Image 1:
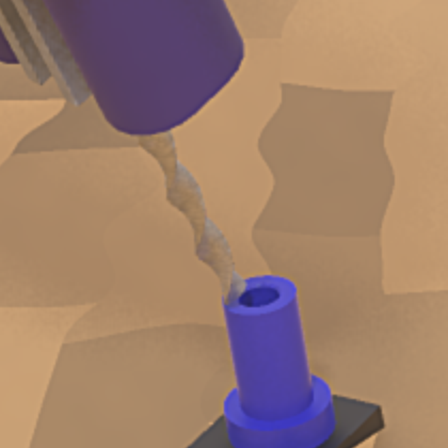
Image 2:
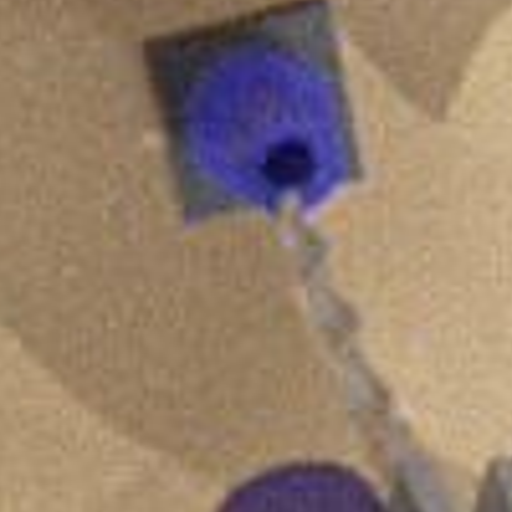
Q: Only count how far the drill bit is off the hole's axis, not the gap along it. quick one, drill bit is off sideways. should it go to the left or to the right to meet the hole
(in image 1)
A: to the right
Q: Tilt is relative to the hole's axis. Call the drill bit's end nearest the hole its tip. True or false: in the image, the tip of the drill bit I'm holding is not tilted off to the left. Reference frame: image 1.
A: True
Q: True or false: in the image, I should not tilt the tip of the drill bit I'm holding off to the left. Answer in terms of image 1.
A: False
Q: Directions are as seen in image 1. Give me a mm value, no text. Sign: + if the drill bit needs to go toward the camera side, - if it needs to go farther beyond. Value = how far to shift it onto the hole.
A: -1.7
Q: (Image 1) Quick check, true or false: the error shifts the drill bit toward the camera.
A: True
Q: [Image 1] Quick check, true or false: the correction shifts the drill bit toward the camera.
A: False
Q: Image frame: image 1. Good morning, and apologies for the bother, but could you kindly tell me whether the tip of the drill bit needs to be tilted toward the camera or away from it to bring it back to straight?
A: Toward
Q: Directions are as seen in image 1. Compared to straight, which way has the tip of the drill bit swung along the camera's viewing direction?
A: Away from the camera
